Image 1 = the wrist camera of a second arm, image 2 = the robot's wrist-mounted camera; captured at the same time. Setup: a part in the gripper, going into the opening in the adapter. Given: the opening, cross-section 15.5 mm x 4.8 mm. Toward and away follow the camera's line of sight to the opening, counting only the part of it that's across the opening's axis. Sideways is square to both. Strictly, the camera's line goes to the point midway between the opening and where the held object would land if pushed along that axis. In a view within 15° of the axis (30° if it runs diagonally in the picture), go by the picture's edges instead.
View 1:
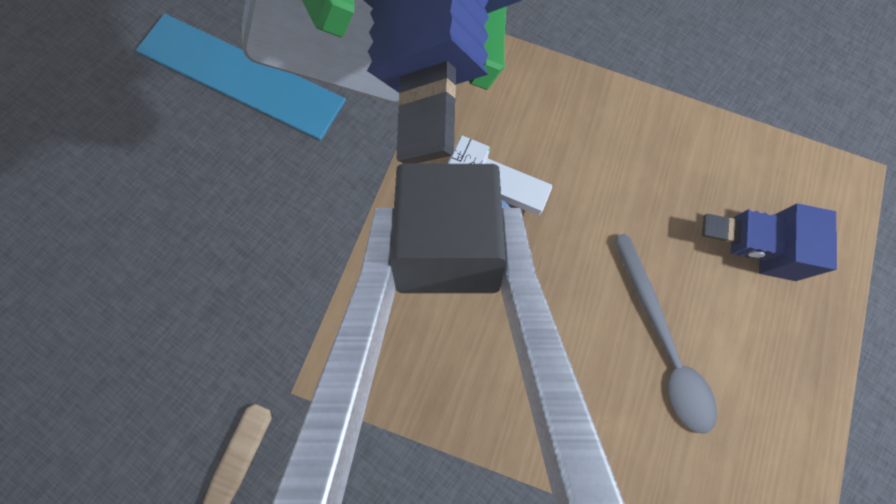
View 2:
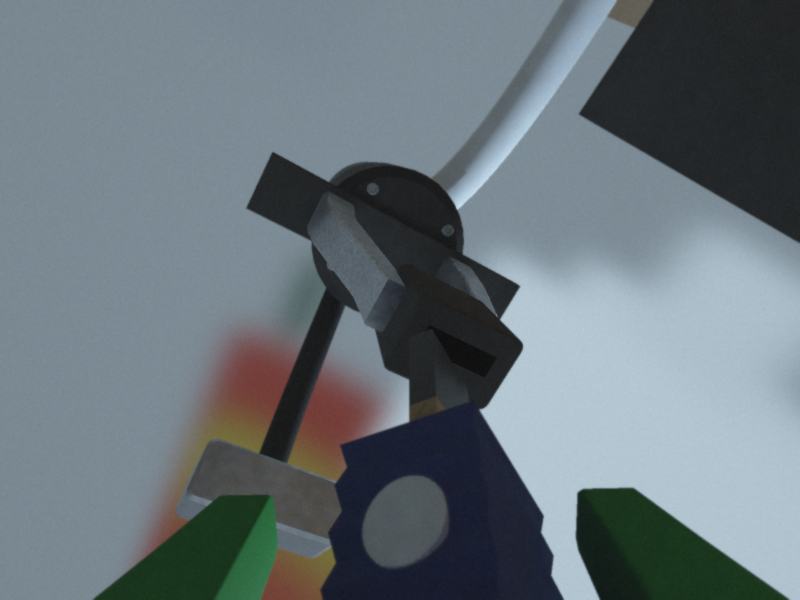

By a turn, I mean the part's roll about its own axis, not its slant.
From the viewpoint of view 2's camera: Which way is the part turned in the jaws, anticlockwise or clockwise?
anticlockwise
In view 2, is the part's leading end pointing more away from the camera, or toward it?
away
